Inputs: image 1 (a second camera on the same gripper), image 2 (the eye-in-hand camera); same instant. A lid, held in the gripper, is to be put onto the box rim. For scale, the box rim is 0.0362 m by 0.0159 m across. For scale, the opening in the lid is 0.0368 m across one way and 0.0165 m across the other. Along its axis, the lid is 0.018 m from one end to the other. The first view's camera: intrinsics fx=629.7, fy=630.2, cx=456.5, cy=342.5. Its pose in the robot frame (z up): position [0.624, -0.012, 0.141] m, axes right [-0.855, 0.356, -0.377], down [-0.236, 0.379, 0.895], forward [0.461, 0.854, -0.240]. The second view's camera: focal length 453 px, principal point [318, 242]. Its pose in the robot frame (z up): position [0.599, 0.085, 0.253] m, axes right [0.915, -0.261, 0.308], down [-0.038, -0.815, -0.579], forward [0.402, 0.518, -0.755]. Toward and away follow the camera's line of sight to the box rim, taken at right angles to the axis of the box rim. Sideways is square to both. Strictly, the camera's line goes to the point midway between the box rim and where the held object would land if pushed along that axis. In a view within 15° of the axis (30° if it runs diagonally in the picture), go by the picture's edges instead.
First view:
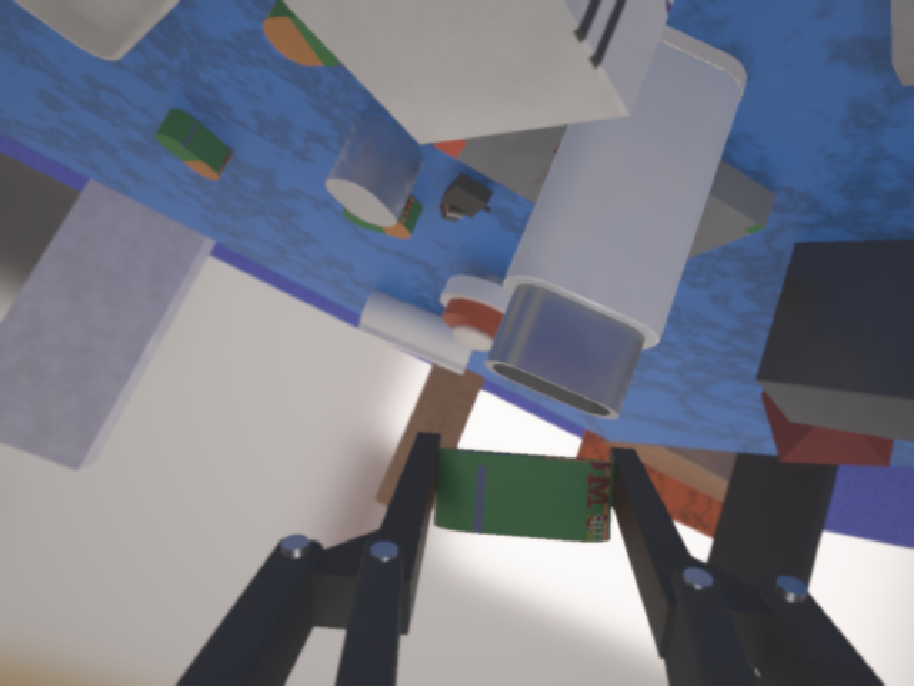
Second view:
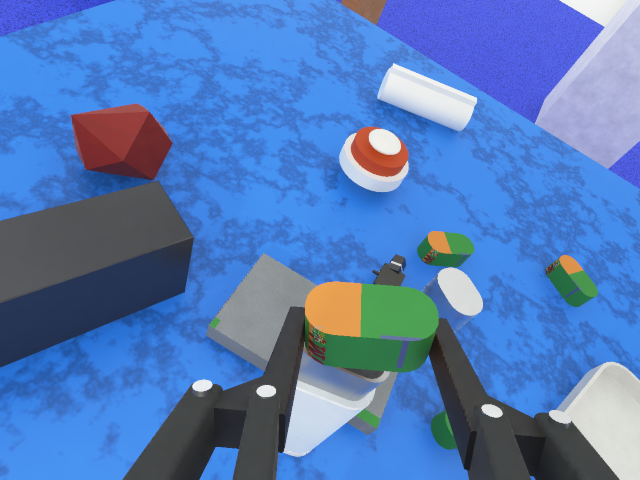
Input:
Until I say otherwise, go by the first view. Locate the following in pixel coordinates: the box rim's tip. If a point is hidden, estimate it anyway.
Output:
[550, 390]
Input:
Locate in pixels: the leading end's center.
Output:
[525, 454]
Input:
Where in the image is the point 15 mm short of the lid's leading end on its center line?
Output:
[521, 518]
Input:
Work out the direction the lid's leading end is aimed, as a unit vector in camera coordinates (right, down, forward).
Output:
[0.08, -0.99, 0.14]
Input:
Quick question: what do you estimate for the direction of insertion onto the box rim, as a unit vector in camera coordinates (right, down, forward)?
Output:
[0.38, -0.89, 0.24]
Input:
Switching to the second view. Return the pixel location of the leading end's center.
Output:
[366, 342]
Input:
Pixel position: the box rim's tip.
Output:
[346, 351]
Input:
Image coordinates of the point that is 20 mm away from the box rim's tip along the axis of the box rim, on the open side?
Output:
[367, 327]
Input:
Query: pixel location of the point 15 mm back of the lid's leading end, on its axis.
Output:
[370, 314]
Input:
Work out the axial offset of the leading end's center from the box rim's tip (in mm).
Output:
17.8 mm
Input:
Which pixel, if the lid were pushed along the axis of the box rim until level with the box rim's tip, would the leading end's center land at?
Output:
[347, 362]
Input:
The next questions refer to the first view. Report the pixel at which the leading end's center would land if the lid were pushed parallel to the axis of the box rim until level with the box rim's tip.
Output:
[550, 386]
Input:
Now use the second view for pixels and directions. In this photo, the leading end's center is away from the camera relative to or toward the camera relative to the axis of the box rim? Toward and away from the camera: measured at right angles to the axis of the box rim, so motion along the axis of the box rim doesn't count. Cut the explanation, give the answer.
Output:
Toward
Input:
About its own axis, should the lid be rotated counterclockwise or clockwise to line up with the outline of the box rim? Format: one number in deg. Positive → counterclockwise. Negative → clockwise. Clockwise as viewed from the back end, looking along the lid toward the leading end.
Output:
-8.7
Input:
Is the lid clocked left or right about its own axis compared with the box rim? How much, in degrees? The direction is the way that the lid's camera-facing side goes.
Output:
Right, 8.7 degrees
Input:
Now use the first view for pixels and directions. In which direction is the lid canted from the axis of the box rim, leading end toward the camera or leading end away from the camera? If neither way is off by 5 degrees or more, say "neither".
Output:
Toward
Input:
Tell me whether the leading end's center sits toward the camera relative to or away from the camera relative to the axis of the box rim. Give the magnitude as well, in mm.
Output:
Toward, 4.3 mm
